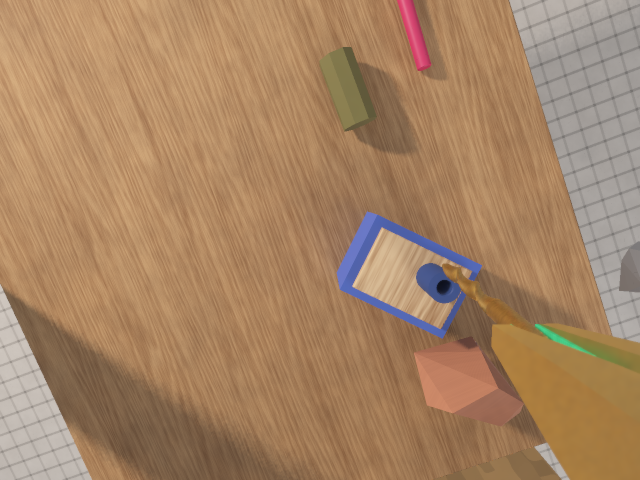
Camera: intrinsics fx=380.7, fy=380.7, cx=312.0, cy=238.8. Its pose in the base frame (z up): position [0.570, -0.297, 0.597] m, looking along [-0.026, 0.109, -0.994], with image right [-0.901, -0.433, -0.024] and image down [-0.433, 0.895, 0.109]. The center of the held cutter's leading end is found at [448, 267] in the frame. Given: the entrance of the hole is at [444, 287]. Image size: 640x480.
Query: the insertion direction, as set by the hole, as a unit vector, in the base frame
[0.00, 0.00, -1.00]
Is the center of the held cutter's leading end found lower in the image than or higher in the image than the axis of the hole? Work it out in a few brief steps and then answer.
Leading end at [448, 267], hole at [444, 287]
Gap along the axis ≈ 2.9 mm
Pushed straight in, it lands at [447, 266]
Its miss has a component of 20.9 px toward the top of the picture
Scale that way ≈ 1.55 px/mm
Offset = 20.9 / 1.55 = 13.5 mm
Answer: Higher
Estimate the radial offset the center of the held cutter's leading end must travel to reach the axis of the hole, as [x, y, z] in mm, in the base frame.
[-5.0, 12.5, 0.0]
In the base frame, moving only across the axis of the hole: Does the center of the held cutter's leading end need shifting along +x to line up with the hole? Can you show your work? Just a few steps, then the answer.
Move right ≈ -0.9 mm, along [-0.90, -0.43, 0.00]
Move toward the bottom of the picture ≈ 13.5 mm, along [-0.43, 0.90, 0.00]
x: -0.9 × -0.9 + 13.5 × -0.43 = -5.0 mm
Answer: No
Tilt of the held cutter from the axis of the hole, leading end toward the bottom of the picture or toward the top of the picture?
Up
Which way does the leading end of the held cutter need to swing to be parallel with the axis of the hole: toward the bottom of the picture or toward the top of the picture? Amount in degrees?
8° down
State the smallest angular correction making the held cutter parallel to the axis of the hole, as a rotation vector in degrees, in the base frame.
[6, 6, 0]
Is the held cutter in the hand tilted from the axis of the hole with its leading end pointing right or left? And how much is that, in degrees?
3° left
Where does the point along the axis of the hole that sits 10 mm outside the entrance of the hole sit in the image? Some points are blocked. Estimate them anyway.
[450, 291]
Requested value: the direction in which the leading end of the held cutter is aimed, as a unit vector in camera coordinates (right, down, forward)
[-0.02, -0.25, 0.97]
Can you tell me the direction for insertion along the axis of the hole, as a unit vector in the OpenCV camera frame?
[0.02, -0.11, 0.99]
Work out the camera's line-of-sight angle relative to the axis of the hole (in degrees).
22
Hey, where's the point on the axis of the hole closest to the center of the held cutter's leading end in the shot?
[446, 288]
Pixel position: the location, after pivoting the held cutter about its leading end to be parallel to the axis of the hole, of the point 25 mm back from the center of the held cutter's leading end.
[463, 275]
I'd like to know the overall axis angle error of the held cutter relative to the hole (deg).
8
